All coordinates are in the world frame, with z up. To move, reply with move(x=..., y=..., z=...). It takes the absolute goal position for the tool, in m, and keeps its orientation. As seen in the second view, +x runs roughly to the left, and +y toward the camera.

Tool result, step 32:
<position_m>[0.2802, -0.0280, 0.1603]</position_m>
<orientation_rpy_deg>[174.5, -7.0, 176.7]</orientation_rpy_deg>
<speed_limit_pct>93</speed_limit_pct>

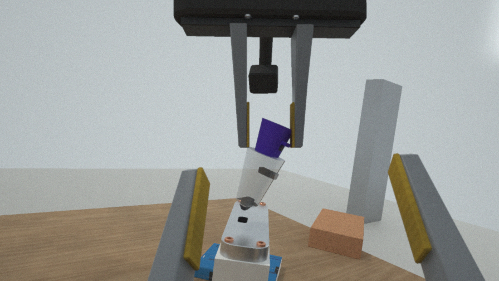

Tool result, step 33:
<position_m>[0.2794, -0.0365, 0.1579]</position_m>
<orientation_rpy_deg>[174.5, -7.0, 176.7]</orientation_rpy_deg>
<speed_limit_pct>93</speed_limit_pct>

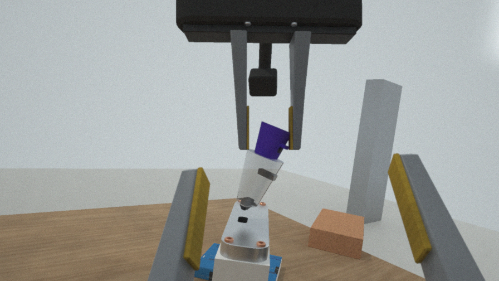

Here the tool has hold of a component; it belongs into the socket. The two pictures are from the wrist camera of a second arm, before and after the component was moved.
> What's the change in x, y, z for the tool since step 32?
[-0.0008, -0.0085, -0.0024]
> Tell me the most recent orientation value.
[174.5, -7.0, 176.7]
